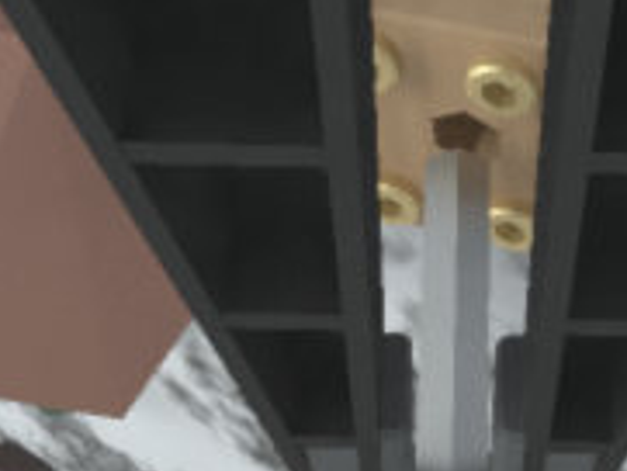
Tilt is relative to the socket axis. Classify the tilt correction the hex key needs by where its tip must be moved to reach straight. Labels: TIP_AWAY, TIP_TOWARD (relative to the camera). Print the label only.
TIP_TOWARD
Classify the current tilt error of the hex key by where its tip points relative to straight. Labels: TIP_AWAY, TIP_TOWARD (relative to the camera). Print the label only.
TIP_AWAY
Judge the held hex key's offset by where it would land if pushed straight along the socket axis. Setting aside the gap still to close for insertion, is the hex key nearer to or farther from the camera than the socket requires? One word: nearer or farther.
farther
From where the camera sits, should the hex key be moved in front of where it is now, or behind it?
in front
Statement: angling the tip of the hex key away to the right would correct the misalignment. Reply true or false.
true
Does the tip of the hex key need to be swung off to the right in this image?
Yes.
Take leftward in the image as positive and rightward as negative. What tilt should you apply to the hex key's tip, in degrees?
-15.8°
